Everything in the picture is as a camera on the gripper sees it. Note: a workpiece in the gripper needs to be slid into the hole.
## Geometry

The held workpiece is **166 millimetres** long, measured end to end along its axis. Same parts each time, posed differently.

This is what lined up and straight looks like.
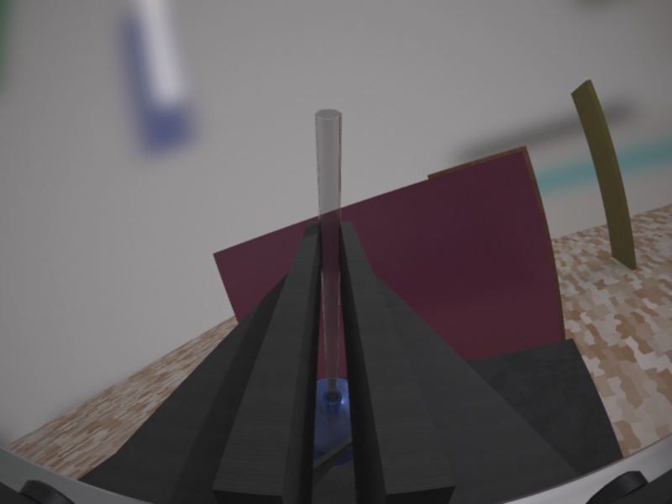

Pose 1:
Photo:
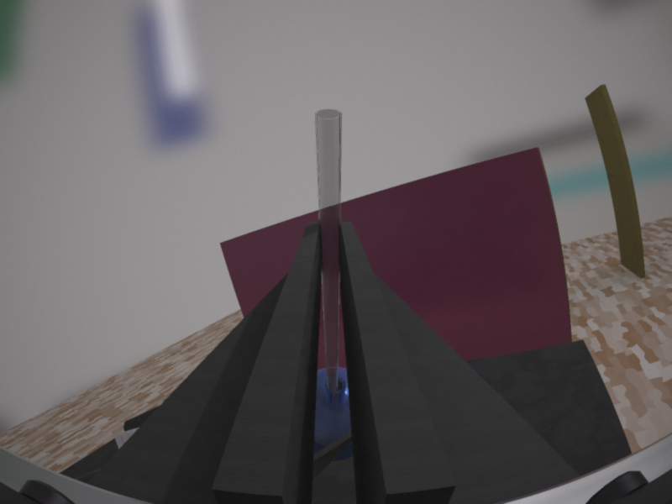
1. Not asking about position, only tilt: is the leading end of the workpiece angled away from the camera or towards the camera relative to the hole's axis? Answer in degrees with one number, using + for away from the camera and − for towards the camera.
0

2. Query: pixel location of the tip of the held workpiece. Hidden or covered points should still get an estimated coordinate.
[332, 386]

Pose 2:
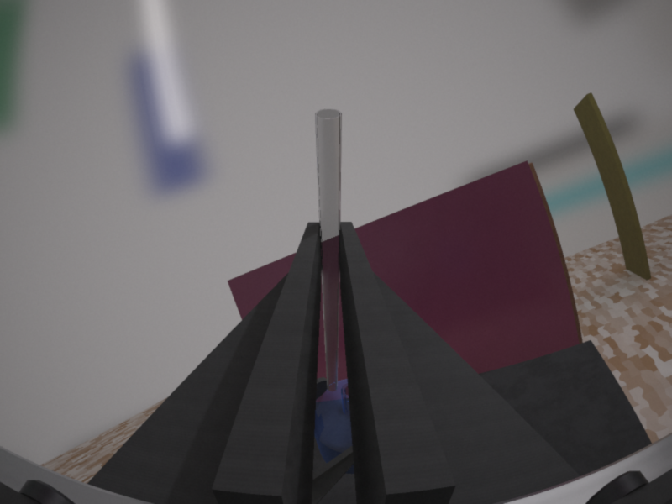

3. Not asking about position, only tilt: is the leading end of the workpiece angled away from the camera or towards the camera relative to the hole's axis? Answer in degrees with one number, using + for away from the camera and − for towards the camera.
6

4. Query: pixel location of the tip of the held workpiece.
[332, 386]

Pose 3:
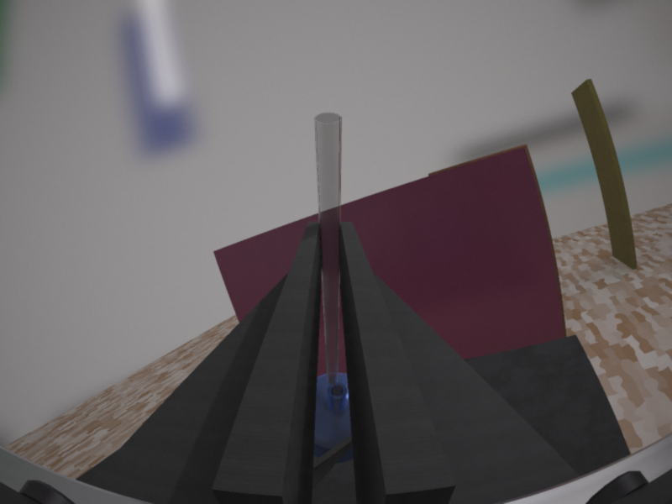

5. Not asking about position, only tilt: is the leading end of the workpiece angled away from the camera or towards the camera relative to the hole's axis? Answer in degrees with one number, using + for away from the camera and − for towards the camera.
2

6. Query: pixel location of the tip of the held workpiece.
[332, 380]
